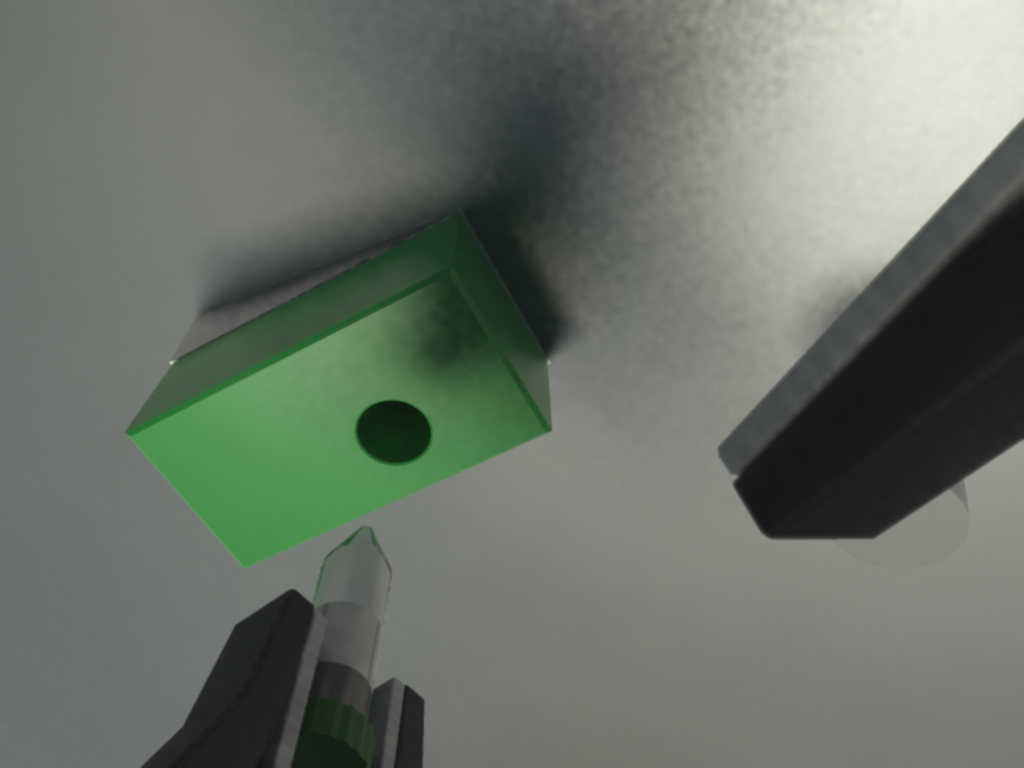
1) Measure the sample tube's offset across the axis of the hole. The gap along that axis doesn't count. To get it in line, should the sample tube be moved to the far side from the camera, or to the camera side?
To the far side from the camera, 1.5 mm.

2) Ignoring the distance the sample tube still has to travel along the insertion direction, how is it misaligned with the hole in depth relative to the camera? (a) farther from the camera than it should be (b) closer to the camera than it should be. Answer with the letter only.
b

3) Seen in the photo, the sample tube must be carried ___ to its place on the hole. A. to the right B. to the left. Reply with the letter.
A

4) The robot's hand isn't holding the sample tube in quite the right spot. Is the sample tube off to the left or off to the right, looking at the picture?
It's off to the left.

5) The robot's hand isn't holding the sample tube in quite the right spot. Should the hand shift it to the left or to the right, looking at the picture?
It should shift it to the right.
